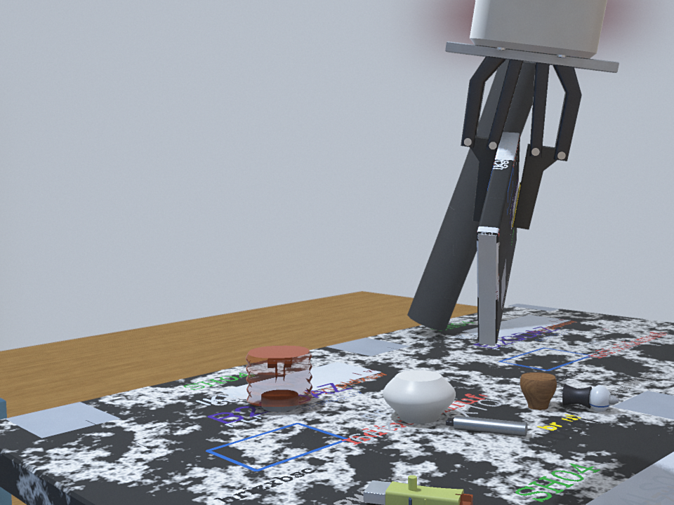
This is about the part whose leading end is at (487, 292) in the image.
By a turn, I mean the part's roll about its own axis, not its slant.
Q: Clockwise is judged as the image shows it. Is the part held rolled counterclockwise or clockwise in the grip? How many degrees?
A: Counterclockwise, 7°
